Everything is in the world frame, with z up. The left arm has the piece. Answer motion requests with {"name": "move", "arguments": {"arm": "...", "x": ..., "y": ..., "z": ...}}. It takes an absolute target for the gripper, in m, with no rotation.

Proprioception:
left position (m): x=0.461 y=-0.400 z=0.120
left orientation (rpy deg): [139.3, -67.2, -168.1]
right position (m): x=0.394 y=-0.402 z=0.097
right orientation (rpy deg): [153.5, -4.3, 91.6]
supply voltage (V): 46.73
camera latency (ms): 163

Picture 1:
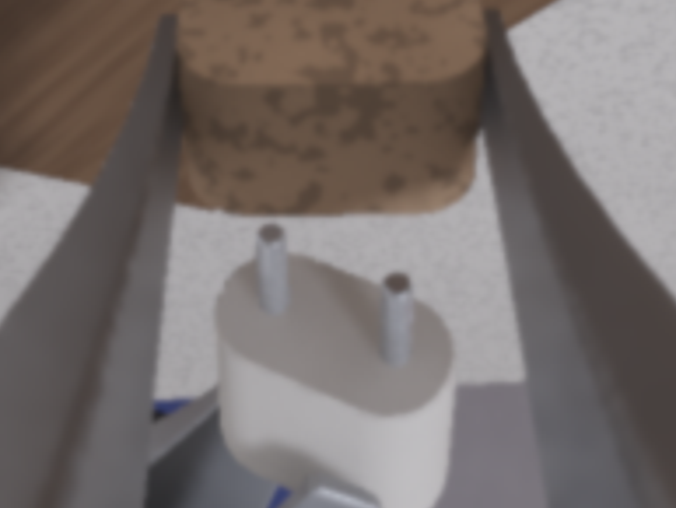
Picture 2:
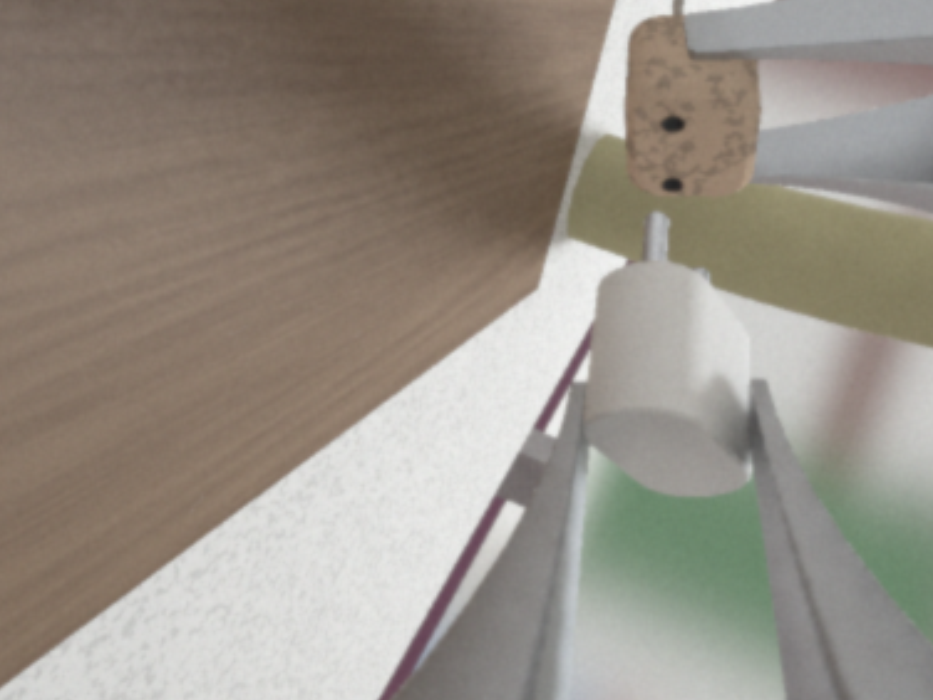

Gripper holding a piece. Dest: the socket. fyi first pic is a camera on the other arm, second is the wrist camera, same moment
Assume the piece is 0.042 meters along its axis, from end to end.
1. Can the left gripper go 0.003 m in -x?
{"name": "move", "arguments": {"arm": "left", "x": 0.458, "y": -0.400, "z": 0.120}}
